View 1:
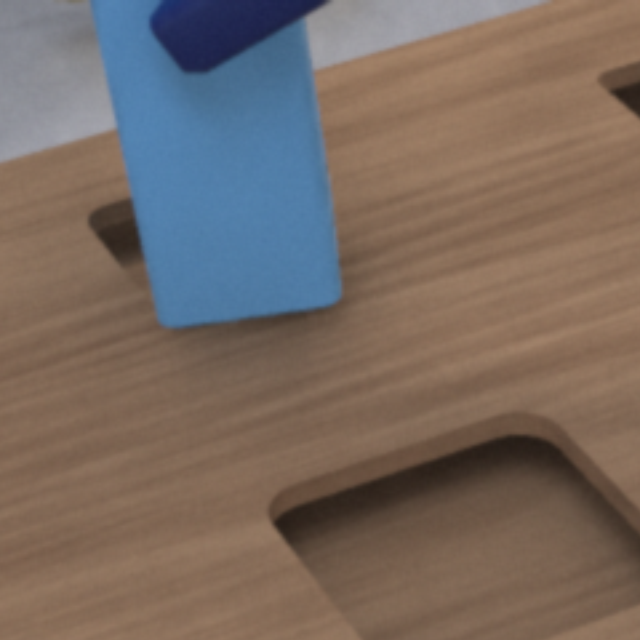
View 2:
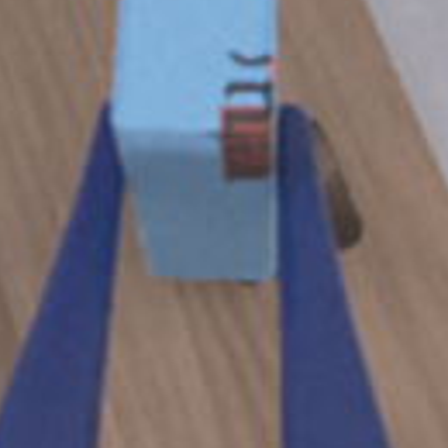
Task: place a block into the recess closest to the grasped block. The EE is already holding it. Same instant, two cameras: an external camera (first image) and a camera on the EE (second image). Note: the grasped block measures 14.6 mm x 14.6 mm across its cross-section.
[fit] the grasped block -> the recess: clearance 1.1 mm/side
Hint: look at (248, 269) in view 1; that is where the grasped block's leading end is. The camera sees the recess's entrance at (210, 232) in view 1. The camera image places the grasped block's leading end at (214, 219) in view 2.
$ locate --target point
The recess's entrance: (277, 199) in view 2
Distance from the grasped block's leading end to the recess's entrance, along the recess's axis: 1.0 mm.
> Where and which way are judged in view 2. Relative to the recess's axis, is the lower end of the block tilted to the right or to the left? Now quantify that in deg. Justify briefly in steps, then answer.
Lower end at (214, 219)
30 mm back along its center line: (203, 124)
If it were straight, that would be at (219, 149)
The difference has a component of 16.5 px to the left
At about 9.96 px/mm, that's 16.5 / 9.96 = 1.7 mm
Its top leans asin(1.7 / 30) = 3° that way, so its lower end points to the right
Answer: 3° right
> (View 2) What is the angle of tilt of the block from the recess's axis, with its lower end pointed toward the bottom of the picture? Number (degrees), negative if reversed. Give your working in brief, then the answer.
Lower end at (214, 219)
30 mm back along its center line: (203, 124)
If it were straight, that would be at (219, 149)
The difference has a component of 25.7 px toward the top of the picture
At about 9.71 px/mm, that's 25.7 / 9.71 = 2.6 mm
Its top leans asin(2.6 / 30) = 5° that way, so its lower end points toward the bottom of the picture
Answer: 5
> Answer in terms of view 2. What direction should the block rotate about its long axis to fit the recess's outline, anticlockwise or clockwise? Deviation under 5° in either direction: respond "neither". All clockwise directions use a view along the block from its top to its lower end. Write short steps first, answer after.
Across its lower end, its midline runs from (160, 218) to (267, 221)
Matched to the recess, that would run from (163, 239) to (264, 200)
So it's rolled about 23° clockwise
Answer: Anticlockwise
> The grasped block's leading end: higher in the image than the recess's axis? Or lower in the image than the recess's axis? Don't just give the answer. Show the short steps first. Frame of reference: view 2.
Lower end at (214, 219), recess at (277, 199)
Gap along the axis ≈ 1.0 mm
Pushed straight in, it lands at (213, 221)
Its miss has a component of 22.8 px toward the bottom of the picture
Scale that way ≈ 8.44 px/mm
Offset = 22.8 / 8.44 = 2.7 mm
Answer: Lower
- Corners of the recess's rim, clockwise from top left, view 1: (78, 213), (259, 158), (347, 253), (157, 313)
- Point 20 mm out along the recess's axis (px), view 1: (192, 14)
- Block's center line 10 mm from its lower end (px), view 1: (230, 167)
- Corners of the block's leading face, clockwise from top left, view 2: (163, 166), (269, 169), (266, 274), (157, 271)
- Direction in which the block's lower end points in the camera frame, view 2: [0.03, 0.51, 0.86]
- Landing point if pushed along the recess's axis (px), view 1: (249, 280)
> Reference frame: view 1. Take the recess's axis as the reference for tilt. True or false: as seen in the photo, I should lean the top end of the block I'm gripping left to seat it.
False
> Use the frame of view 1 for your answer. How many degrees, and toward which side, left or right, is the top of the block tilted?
5 degrees, left
